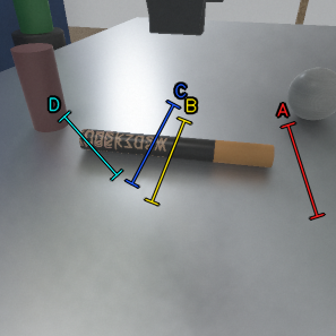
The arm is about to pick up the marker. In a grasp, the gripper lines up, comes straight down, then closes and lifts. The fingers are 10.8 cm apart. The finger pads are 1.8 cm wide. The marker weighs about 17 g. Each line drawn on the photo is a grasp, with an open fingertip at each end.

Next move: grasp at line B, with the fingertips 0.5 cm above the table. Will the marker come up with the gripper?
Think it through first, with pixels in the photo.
Open fingertips: (151, 201) and (184, 120)
Way in: clear.
The fingers overlap it by 1.1 cm from their tips.
Width at the pads: 1.6 cm
Once gripped, the pads press on it head-on.
Weight: about 17 g
Center of mass: (173, 147), 0.1 cm horizontally from the middle of where it's gripped
The pads can hold that.
Answer: Yes.
